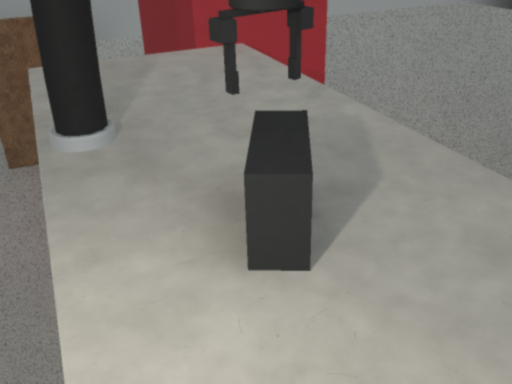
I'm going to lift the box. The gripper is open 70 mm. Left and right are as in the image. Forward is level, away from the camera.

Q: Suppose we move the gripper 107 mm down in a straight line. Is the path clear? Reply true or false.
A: false
